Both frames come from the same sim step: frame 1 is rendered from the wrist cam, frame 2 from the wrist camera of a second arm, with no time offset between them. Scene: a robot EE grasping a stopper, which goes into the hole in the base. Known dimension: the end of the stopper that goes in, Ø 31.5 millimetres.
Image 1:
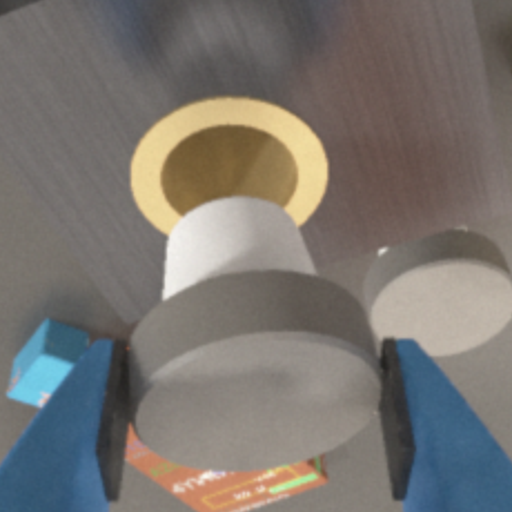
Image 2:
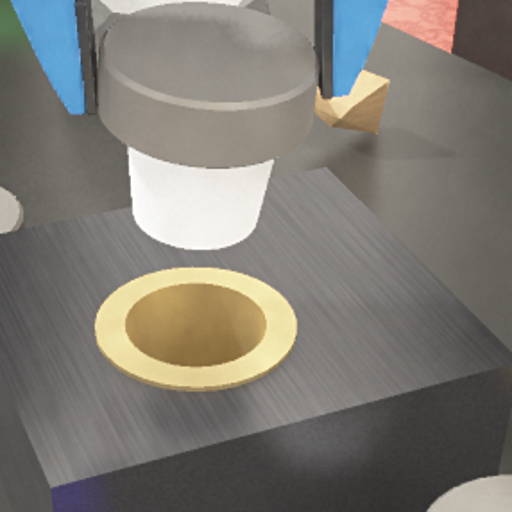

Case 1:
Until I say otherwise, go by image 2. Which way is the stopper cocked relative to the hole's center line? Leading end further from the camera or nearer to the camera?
further
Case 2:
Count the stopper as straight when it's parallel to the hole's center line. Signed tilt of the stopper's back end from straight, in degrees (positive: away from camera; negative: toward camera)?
-3°
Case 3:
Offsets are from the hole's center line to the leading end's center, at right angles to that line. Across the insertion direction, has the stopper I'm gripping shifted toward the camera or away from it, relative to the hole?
It has shifted away from the camera.
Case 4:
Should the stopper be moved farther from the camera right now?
No
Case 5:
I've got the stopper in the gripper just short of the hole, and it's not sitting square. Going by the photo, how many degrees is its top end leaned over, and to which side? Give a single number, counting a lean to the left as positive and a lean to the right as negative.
-4°
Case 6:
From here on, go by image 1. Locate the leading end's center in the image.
[233, 244]
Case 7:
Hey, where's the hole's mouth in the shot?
[229, 180]
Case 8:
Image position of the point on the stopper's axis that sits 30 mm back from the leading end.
[253, 368]
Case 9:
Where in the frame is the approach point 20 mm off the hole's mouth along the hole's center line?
[233, 239]
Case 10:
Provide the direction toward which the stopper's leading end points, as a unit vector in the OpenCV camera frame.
[-0.13, -0.70, 0.70]
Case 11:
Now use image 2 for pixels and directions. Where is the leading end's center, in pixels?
[195, 212]
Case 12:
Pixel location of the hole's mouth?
[195, 323]
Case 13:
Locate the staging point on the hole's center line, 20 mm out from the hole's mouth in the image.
[195, 248]
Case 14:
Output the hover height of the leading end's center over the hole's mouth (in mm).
26.2 mm
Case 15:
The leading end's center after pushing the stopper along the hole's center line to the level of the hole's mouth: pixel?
[195, 310]
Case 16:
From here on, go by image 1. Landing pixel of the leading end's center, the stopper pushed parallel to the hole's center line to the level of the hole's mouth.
[229, 164]
